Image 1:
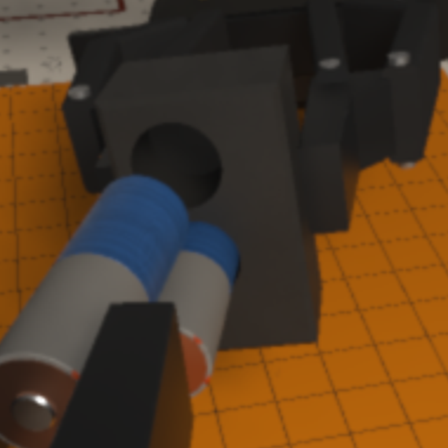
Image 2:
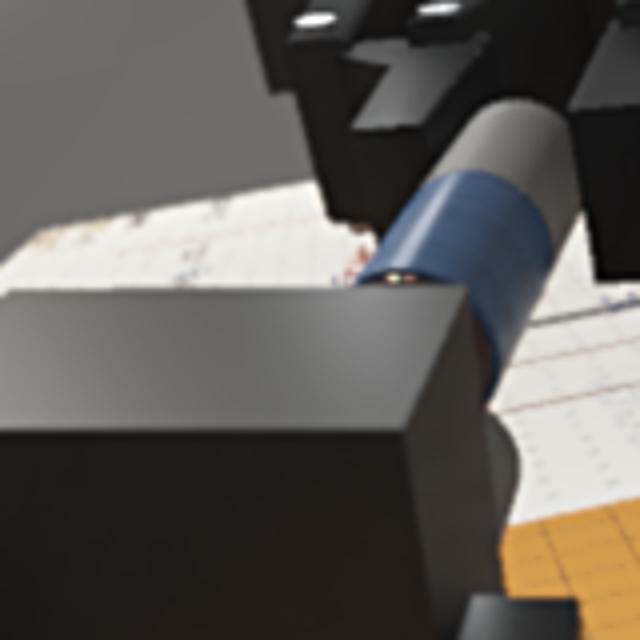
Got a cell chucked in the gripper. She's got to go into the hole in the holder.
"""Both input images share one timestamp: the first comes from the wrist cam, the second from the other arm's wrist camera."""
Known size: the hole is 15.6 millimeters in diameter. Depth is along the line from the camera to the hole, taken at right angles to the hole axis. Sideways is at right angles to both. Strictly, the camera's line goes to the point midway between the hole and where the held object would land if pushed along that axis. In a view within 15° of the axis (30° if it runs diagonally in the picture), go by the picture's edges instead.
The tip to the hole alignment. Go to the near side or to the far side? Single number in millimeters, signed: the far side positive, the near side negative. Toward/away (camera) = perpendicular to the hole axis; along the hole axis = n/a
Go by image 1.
-2.0
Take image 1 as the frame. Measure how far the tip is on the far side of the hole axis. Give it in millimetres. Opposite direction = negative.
2.0
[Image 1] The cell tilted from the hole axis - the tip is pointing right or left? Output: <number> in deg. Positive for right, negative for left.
2
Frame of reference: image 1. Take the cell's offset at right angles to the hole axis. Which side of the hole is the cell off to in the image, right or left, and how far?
Left, 1.4 mm
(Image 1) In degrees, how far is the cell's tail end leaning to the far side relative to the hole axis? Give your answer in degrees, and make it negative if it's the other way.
1
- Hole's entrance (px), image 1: (176, 167)
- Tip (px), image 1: (143, 218)
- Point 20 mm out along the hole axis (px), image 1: (155, 216)
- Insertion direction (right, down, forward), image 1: [0.01, -0.58, 0.81]
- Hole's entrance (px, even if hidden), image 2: (333, 444)
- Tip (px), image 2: (414, 356)
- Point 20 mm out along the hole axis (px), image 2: (389, 338)
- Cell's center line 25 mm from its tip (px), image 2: (477, 251)
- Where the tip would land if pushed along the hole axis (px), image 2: (367, 454)
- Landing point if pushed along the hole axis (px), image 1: (164, 173)
